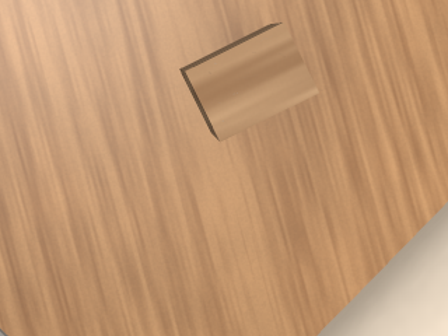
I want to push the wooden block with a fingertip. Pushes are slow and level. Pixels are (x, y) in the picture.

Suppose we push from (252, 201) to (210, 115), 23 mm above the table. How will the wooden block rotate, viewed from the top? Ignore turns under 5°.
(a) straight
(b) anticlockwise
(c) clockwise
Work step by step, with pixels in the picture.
In the picture, it goes mostly up.
The center of mass is at (246, 80).
The push's line passes left of the center of mass.
Pushing up, left of the center of mass, turns it clockwise.
Answer: c
